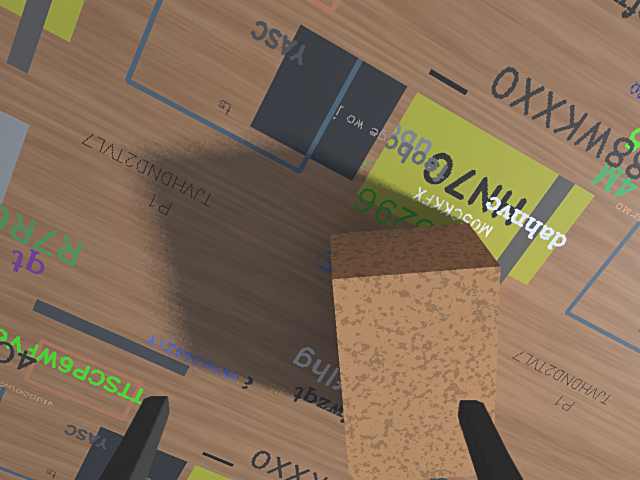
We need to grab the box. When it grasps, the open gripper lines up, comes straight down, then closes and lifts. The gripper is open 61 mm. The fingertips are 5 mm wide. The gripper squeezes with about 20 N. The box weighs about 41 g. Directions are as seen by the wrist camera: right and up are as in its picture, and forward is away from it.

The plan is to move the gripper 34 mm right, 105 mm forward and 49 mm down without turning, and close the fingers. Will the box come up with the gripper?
No

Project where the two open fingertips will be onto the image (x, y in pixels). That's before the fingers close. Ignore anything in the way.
(326, 449) and (478, 451)

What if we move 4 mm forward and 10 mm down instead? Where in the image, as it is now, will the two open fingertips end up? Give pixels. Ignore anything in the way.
(173, 445) and (454, 448)

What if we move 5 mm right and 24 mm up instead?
(191, 290) and (481, 294)
